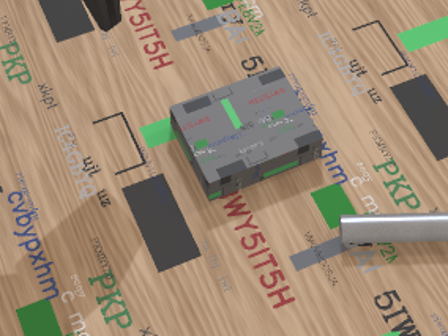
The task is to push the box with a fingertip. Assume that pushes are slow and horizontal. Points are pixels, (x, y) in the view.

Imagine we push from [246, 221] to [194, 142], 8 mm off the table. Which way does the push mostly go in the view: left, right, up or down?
up

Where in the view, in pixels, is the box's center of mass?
[245, 131]

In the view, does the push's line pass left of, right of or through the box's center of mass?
Left of it

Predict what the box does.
It slides, and turns clockwise by about 45° (seen from above).
